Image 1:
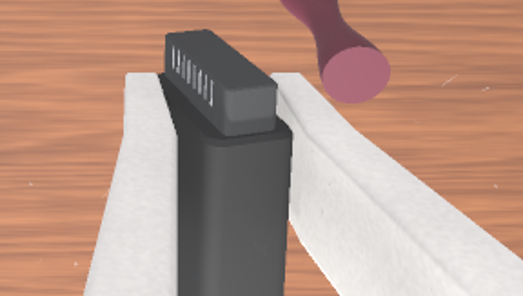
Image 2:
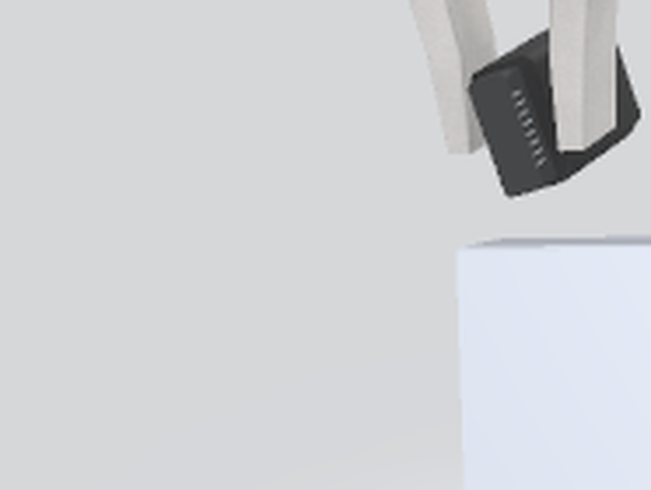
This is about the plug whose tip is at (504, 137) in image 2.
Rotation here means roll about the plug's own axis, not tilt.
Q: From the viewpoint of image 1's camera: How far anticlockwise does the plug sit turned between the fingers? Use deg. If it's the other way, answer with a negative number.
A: 15
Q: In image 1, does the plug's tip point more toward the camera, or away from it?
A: toward
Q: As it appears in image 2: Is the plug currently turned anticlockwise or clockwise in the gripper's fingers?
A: anticlockwise
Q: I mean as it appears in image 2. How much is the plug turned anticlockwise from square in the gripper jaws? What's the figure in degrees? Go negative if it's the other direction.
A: 15
